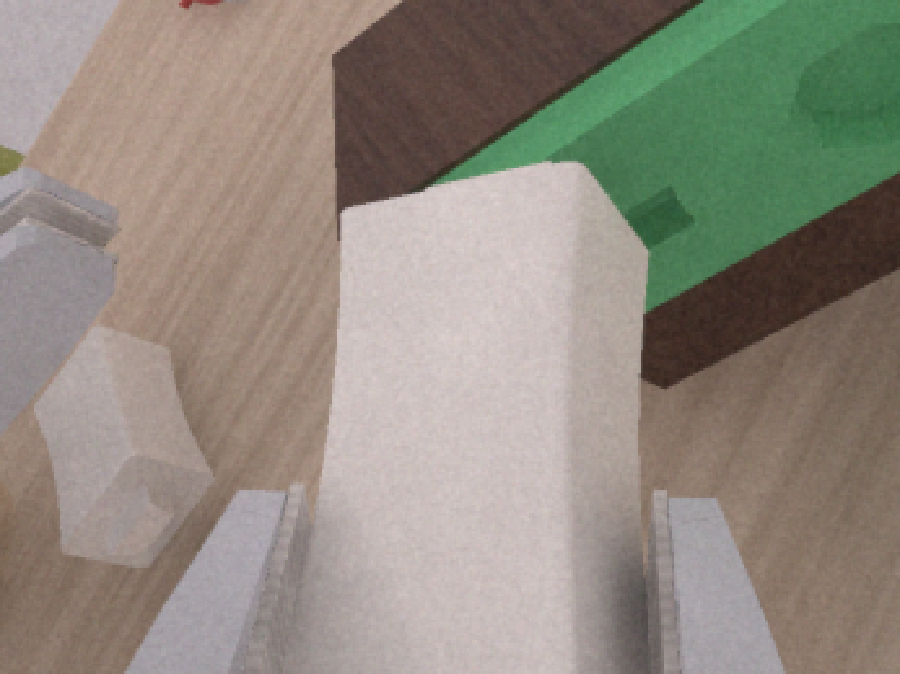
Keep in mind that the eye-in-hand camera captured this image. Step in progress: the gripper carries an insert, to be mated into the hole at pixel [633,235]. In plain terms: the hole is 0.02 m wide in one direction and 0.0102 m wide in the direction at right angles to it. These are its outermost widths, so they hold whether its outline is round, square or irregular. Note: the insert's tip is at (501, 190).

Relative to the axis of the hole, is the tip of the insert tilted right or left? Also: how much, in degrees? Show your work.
Tip at (501, 190)
50 mm back along its center line: (477, 615)
If it were straight, that would be at (559, 596)
The difference has a component of 87.2 px left
At about 10.1 px/mm, that's 87.2 / 10.1 = 8.6 mm
Its tail end leans asin(8.6 / 50) = 10° that way, so its tip points right
So: Right, 10°
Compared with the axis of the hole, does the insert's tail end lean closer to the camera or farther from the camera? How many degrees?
Farther, 4°
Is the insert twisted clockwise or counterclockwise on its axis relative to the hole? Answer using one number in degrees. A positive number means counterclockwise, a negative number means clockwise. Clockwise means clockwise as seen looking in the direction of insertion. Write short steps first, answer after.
Across its tip, its midline runs from (444, 201) to (561, 177)
Matched to the hole, that would run from (455, 210) to (550, 168)
So it's rolled about 17° clockwise
So: -17
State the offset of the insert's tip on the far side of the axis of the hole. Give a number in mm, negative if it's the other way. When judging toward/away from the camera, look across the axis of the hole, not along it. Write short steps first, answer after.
Tip at (501, 190), hole at (633, 235)
Gap along the axis ≈ 2.6 mm
Pushed straight in, it lands at (499, 173)
Its miss has a component of 85.9 px closer to the camera
Scale that way ≈ 4.32 px/mm
Offset = 85.9 / 4.32 = 19.9 mm
So: -19.9
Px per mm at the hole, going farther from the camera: 3.9
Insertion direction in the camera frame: [-0.15, -0.75, 0.64]
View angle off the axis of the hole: 57°
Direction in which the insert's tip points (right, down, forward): [0.01, -0.81, 0.58]
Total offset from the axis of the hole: 25.5 mm
